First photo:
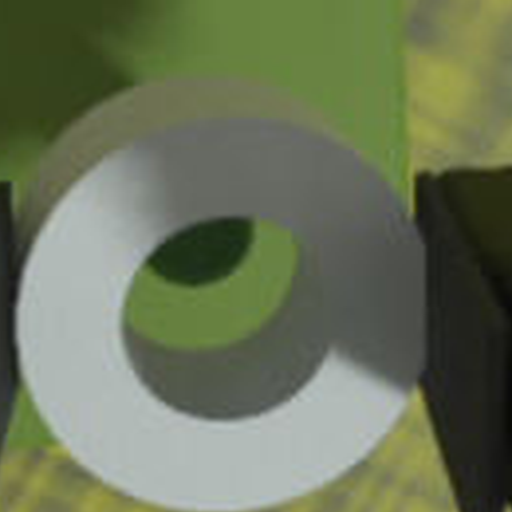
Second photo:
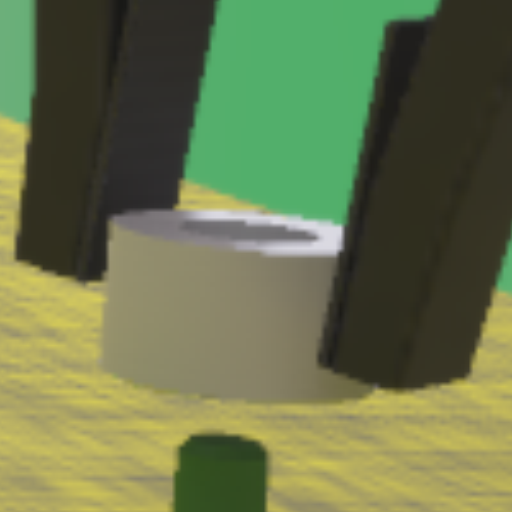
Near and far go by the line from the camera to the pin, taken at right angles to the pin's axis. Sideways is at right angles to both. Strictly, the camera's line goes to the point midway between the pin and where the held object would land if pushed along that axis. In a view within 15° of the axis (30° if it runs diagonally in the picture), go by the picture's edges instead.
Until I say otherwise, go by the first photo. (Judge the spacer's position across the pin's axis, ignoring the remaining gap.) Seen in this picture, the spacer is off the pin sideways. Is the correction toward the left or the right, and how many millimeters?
Toward the right, 1 mm
